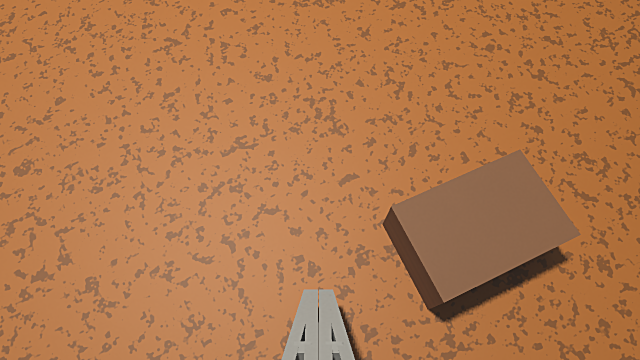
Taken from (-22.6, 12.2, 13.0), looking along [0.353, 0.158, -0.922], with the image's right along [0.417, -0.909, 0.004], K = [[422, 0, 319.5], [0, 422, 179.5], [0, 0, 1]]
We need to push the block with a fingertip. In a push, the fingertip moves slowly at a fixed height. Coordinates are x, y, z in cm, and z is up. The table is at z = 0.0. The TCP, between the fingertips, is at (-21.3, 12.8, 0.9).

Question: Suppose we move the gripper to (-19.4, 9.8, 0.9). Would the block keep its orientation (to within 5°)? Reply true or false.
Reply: false

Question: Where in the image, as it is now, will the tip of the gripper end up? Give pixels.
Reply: (441, 282)

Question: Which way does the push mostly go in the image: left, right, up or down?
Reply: right

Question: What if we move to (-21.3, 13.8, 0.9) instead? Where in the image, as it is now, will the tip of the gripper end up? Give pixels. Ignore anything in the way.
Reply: (284, 286)

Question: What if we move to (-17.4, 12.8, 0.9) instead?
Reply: (371, 183)

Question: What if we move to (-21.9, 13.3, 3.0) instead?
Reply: (287, 307)

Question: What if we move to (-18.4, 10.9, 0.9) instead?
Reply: (419, 236)
